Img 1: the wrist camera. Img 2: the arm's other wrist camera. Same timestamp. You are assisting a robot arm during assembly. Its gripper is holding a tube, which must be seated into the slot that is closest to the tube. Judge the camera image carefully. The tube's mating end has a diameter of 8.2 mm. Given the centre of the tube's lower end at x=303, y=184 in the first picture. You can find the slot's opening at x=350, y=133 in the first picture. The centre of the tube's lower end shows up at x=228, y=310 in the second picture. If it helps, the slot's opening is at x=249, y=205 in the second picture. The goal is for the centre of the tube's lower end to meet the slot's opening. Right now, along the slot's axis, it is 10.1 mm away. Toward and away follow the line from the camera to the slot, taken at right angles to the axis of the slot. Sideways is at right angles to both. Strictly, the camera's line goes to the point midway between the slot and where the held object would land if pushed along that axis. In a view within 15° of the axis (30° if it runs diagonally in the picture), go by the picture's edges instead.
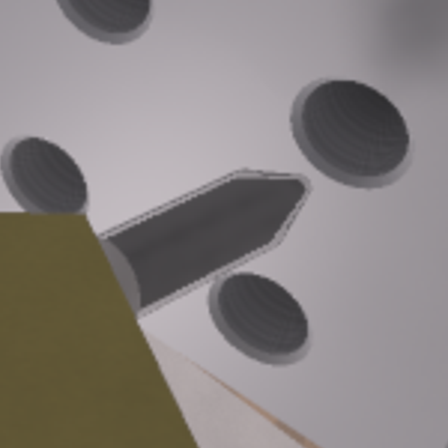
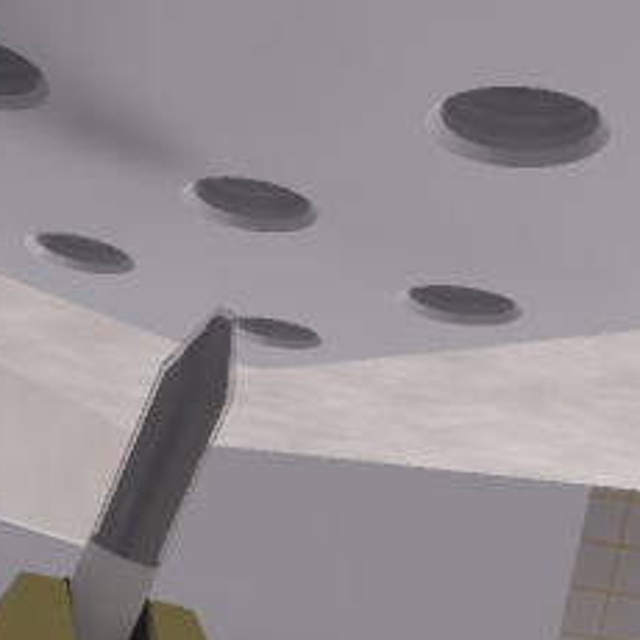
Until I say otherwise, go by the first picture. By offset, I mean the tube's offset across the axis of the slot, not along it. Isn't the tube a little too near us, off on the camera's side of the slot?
No

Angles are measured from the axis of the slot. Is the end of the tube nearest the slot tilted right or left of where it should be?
right

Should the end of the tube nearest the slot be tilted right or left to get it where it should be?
left
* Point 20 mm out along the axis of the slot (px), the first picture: x=272, y=239
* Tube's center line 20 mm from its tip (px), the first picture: x=161, y=255
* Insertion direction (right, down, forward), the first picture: [0.55, -0.43, 0.72]
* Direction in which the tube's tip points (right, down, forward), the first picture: [0.78, -0.24, 0.58]
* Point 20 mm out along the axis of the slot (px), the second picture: x=207, y=404
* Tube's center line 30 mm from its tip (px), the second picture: x=112, y=579
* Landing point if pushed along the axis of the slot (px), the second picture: x=249, y=210
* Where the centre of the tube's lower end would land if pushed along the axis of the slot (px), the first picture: x=341, y=134
